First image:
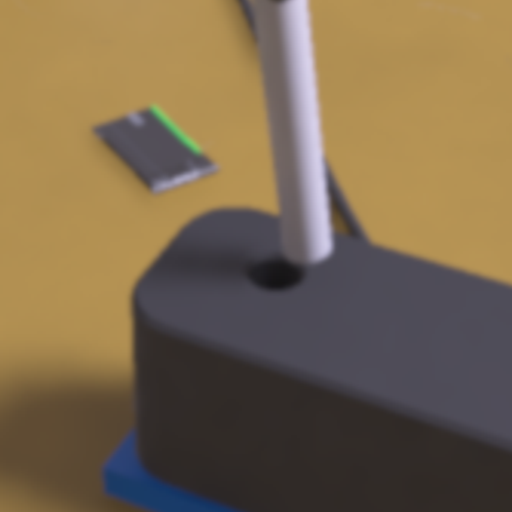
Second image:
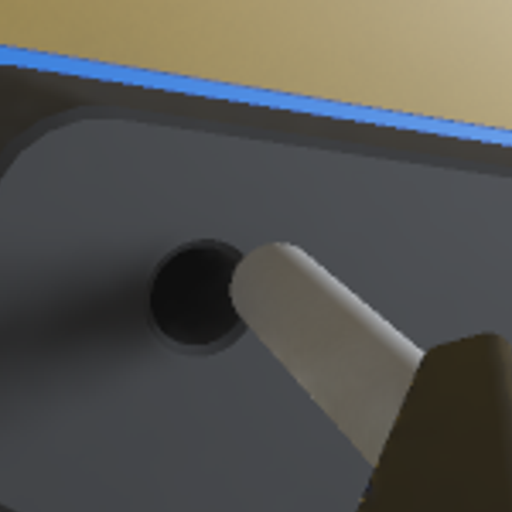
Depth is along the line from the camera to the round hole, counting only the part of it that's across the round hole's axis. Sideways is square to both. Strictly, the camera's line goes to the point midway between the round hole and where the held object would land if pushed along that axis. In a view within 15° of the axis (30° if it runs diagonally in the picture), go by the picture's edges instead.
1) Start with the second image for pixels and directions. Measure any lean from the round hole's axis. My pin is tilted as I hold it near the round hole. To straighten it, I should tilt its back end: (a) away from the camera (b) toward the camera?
a
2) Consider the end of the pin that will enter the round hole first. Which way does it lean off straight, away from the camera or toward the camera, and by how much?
Away from the camera, 6°
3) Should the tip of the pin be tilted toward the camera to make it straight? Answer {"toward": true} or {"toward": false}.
{"toward": true}
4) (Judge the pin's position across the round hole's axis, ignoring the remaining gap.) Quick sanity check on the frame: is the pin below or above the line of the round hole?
Above
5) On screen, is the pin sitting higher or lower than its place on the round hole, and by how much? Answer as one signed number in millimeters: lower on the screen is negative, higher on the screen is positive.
+3.8 mm
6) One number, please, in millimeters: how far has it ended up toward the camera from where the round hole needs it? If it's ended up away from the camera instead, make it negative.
-3.0 mm
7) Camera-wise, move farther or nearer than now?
Nearer
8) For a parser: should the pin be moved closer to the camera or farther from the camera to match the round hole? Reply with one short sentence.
It should be moved closer to the camera.
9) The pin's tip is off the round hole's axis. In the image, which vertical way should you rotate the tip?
Down
